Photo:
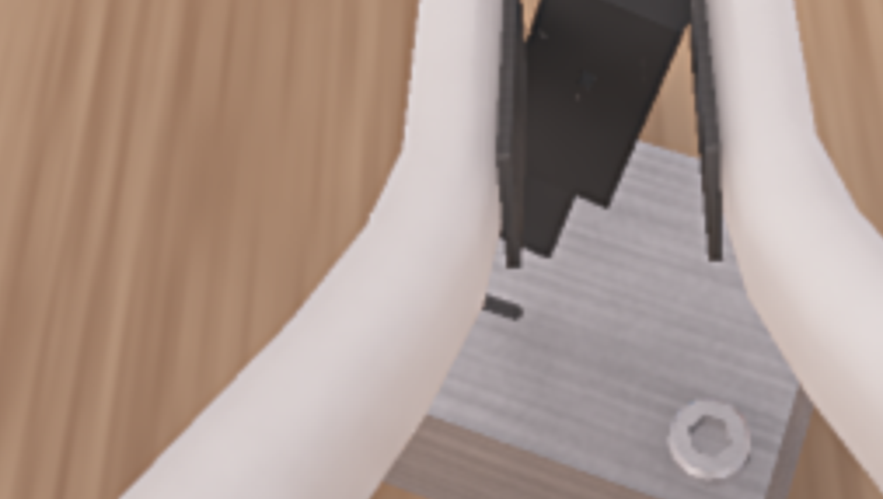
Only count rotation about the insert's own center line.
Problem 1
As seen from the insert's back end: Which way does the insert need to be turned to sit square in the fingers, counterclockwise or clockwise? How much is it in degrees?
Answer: 21 deg counterclockwise
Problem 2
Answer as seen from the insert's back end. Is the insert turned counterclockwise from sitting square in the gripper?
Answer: no
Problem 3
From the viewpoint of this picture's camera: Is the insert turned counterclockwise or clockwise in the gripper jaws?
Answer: clockwise
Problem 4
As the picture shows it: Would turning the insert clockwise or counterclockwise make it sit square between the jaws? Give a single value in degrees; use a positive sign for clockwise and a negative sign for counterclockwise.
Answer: -21
